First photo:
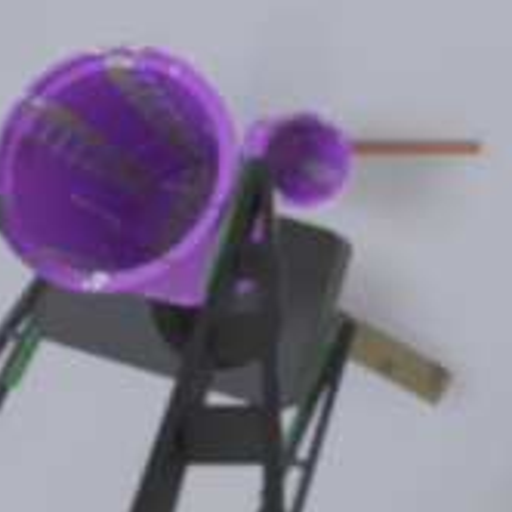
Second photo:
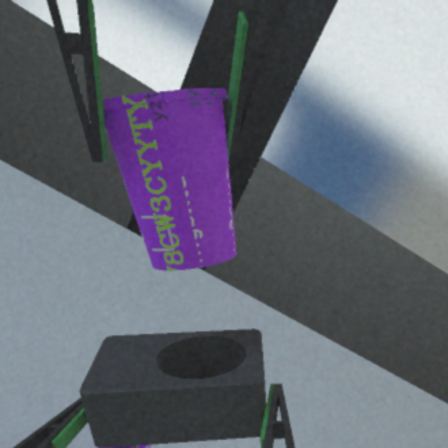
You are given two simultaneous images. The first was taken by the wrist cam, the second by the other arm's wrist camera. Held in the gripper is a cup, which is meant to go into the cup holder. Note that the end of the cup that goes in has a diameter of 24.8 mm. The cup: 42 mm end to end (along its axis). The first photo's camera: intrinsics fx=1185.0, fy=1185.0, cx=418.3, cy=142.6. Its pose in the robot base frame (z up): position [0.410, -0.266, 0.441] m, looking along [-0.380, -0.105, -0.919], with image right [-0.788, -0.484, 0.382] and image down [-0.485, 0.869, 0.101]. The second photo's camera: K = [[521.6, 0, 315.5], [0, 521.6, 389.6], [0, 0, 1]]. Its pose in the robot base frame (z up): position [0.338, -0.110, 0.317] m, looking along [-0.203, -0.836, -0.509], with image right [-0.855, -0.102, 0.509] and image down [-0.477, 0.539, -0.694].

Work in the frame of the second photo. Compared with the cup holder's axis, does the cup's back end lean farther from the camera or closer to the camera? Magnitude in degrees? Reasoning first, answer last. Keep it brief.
If it were straight, the cup would be seen about 72° from end-on
It's seen about 79° from end-on
Its back end leans 79 - 72 = 7° farther from the camera, so its tip points closer to the camera
Answer: 7° farther
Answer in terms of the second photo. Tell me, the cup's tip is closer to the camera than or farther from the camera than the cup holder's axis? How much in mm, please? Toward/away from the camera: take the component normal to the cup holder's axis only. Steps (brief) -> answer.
The second photo: tip at [194, 259], cup holder at [201, 355]
The first photo: tip at [204, 232], cup holder at [221, 296]
Let g be the gap along the axis, d the offset away from the second photo's camera, and s the offset to the right in the second photo
s ≈ 1.6 mm
In the second photo it looks 28.4 mm out along the axis: 0.88 g + 0.47 d = 28.4
In the first photo it looks -10.0 mm across the axis (down is positive): -1.0 d + 0.02 s = -10.0
Solving: g = 26.9 mm, d = 10.0 mm
Answer: 10.0 mm farther
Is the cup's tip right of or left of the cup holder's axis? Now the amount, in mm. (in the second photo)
1.6 mm right
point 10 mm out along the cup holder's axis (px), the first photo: [208, 294]
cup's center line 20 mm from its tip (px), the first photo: [164, 203]
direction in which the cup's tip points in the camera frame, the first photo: [0.13, 0.29, 0.95]
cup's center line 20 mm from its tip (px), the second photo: [179, 187]
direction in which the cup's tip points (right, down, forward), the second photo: [0.11, 0.89, 0.45]
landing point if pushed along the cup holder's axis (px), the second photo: [204, 340]
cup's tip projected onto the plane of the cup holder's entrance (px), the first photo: [239, 244]
